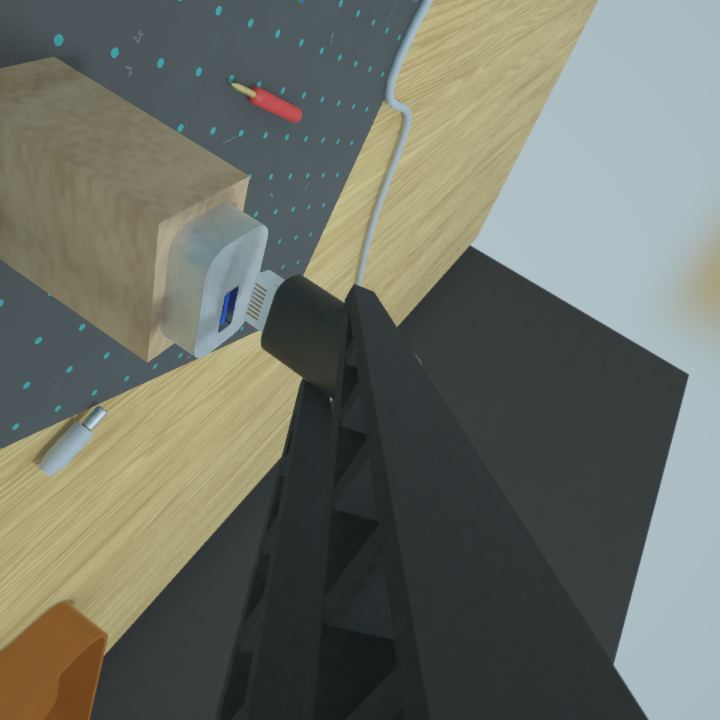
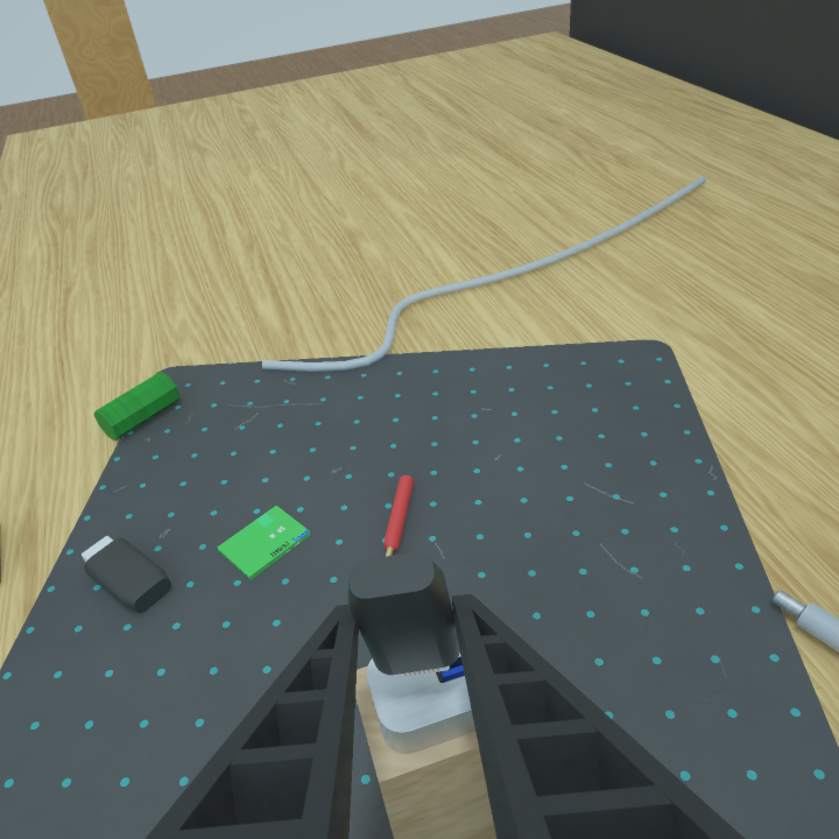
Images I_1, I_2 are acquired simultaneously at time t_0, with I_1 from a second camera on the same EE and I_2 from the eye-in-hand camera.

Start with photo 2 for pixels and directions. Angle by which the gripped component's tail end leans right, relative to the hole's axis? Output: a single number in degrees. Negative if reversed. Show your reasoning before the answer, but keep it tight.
Tip at (421, 664)
30 mm back along its center line: (401, 604)
If it were straight, that would be at (409, 585)
The difference has a component of 9.6 px left
At about 4.79 px/mm, that's 9.6 / 4.79 = 2.0 mm
Its tail end leans asin(2.0 / 30) = 4° that way, so its tip points right
So: -4
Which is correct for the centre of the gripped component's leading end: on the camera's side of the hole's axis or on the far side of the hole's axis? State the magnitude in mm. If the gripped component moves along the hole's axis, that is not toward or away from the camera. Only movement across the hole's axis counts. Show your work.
Photo 2: tip at (421, 664), hole at (462, 666)
Photo 1: tip at (256, 294), hole at (228, 309)
Let g be the gap along the axis, d the offset away from photo 2's camera, and s the offset to the right in photo 2
s ≈ -9.7 mm
In photo 2 it looks 1.2 mm out along the axis: 0.53 g + 0.85 d + 0.04 s = 1.2
In photo 1 it looks 3.5 mm out along the axis: 0.93 g + 0.31 d + 0.22 s = 3.5
Solving: g = 6.9 mm, d = -2.4 mm
So: camera's side, 2.4 mm
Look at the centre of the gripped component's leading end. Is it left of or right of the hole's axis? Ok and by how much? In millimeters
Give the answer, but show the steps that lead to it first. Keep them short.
Tip at (421, 664), hole at (462, 666)
Gap along the axis ≈ 6.8 mm
Pushed straight in, it lands at (424, 679)
Its miss has a component of 39.6 px left
Scale that way ≈ 4.09 px/mm
Offset = 39.6 / 4.09 = 9.7 mm
So: left, 9.7 mm
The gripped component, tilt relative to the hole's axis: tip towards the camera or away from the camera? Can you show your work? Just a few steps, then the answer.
If it were straight, the gripped component would be seen about 32° from end-on
It's seen about 24° from end-on
Its tail end leans 32 - 24 = 8° towards the camera, so its tip points away from the camera
So: away
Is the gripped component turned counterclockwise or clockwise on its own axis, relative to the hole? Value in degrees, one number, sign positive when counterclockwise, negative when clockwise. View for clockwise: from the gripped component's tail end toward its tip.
-13
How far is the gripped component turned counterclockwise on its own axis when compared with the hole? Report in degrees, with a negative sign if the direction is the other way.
-13
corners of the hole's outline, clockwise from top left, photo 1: (225, 294), (238, 284), (230, 323), (217, 333)
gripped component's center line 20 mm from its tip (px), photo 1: (321, 339)
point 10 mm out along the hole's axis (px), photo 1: (260, 331)
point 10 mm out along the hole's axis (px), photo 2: (460, 642)
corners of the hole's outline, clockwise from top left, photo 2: (433, 665), (483, 648), (491, 666), (440, 684)
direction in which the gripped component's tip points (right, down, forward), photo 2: [0.14, 0.66, 0.74]
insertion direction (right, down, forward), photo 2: [0.09, 0.77, 0.64]
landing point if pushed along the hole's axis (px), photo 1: (233, 279)
